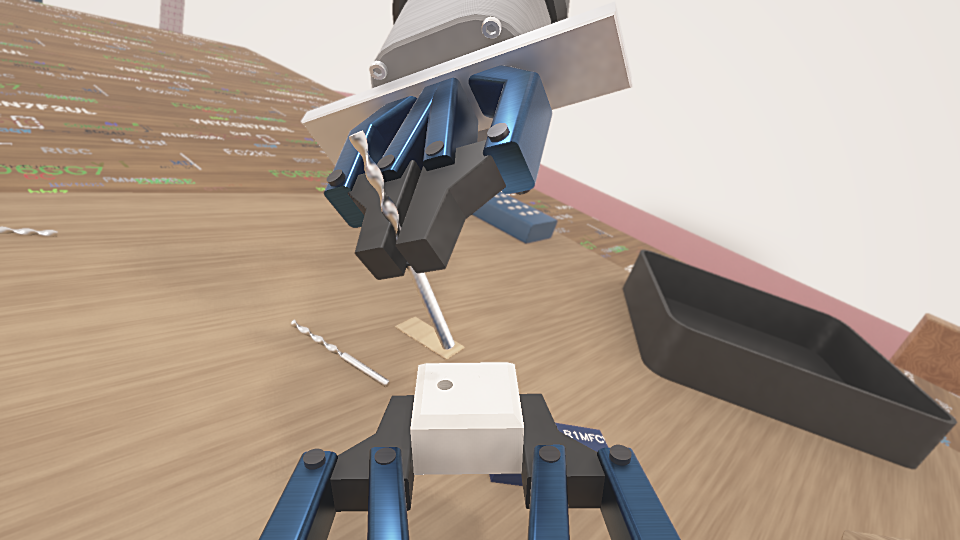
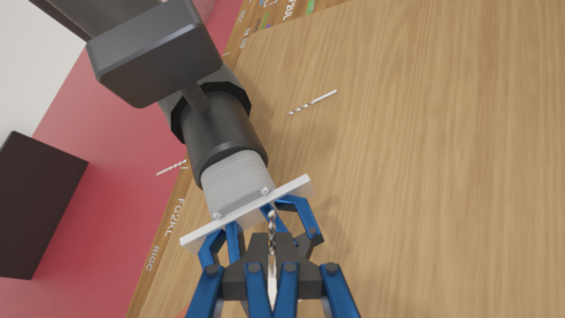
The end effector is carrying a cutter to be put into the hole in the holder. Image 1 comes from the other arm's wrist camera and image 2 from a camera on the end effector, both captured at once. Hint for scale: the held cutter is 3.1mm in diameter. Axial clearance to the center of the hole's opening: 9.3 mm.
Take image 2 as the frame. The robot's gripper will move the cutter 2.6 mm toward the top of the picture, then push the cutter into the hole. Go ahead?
Not yet. Tilt the cutter's back end 18° to the left and 6° toward the bottom of the picture, pivoting on its leading end. Then make that move, and push it straight in.
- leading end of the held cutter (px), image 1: (449, 346)
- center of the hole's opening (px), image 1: (445, 384)
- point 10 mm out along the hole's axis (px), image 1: (443, 350)
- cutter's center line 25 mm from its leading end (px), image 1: (408, 253)
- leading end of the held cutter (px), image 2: (272, 275)
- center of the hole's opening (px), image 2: (278, 276)
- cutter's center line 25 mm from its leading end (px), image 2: (271, 249)
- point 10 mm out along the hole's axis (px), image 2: (272, 269)
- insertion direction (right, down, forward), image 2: [0.30, 0.61, 0.73]
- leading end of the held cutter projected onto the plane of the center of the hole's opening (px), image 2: (277, 281)
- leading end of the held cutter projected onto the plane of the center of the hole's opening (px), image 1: (450, 378)
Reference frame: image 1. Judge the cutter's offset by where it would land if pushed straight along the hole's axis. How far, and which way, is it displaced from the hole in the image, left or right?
1.2 mm right
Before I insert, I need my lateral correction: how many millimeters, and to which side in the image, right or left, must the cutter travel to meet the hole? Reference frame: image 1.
1.2 mm, left
